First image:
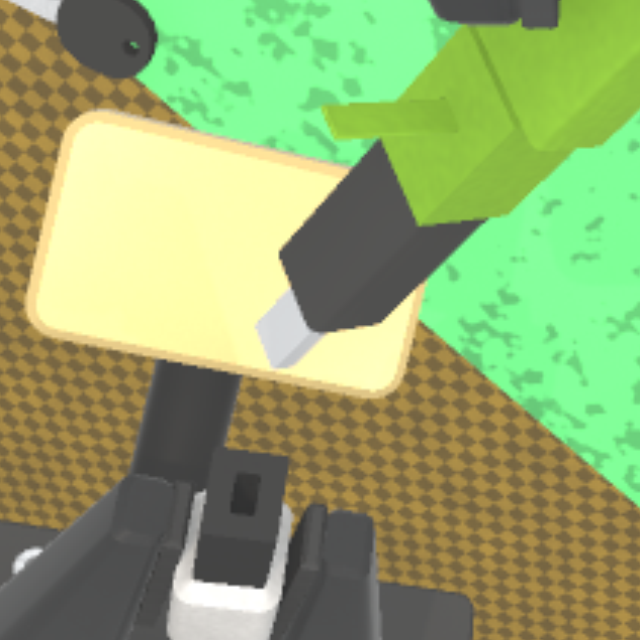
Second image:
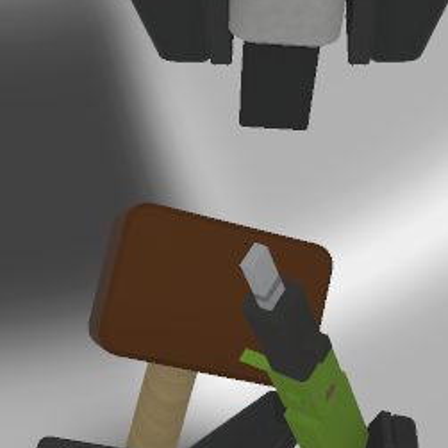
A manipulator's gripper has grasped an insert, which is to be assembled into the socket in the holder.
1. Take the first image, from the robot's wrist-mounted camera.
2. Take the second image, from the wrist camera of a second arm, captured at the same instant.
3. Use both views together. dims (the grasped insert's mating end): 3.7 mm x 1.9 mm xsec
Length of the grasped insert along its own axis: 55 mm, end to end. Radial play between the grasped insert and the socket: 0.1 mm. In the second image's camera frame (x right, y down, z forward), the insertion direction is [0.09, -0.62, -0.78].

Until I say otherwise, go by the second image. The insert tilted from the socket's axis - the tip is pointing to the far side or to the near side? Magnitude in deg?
0°
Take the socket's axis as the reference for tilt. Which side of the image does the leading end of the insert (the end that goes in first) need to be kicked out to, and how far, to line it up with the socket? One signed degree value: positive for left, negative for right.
-19°
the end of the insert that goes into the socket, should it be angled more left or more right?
right
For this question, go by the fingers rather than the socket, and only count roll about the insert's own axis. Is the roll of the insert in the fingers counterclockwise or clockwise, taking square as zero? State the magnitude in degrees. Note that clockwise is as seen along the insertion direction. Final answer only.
31° counterclockwise
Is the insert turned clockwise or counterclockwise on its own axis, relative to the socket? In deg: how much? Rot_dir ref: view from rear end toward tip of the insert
30° counterclockwise
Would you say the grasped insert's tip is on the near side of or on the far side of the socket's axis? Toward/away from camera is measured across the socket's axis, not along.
far side
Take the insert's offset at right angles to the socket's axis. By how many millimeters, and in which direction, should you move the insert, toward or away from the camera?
3 mm toward the camera
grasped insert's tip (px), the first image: (274, 346)
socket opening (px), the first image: (245, 493)
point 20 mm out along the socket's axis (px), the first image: (268, 379)
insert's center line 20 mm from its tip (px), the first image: (412, 201)
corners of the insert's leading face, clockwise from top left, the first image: (253, 324), (276, 321), (295, 367), (271, 371)
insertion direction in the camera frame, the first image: [-0.29, 0.54, 0.79]
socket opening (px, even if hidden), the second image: (273, 97)
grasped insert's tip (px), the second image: (253, 255)
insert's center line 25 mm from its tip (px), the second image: (300, 361)
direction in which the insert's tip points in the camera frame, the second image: [-0.24, -0.63, -0.74]
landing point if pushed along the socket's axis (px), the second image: (272, 76)
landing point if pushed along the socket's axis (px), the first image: (238, 523)
